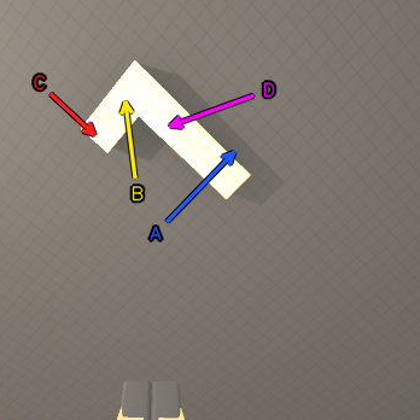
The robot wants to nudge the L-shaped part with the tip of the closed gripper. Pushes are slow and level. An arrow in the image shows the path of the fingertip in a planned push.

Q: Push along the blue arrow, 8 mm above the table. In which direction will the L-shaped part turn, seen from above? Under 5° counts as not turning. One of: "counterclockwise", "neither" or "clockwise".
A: counterclockwise
